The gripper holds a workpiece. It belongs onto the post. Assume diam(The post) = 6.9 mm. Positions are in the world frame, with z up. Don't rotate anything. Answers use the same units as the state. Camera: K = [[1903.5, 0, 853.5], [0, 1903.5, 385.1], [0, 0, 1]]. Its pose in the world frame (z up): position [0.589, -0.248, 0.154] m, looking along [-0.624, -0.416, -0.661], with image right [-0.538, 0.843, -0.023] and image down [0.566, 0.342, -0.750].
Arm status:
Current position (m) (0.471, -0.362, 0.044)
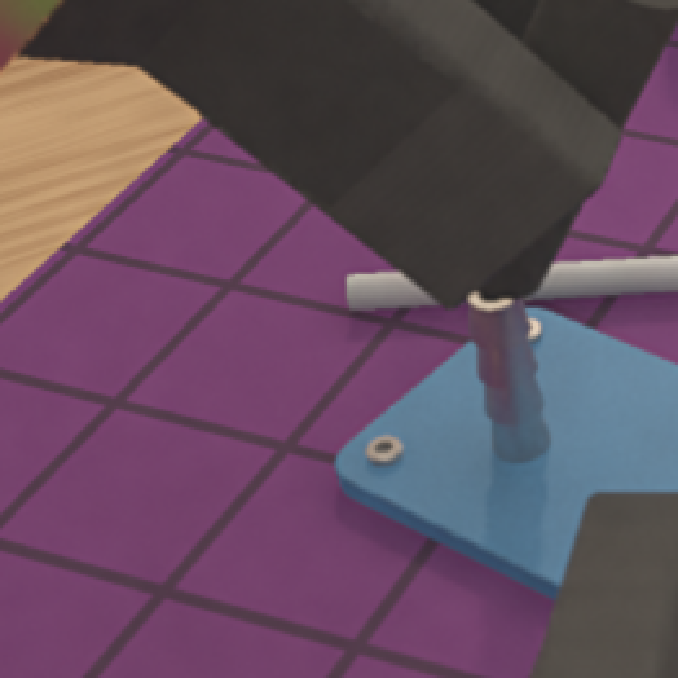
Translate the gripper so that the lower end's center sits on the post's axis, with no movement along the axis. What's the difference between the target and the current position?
(-0.001, -0.001, 0.000)
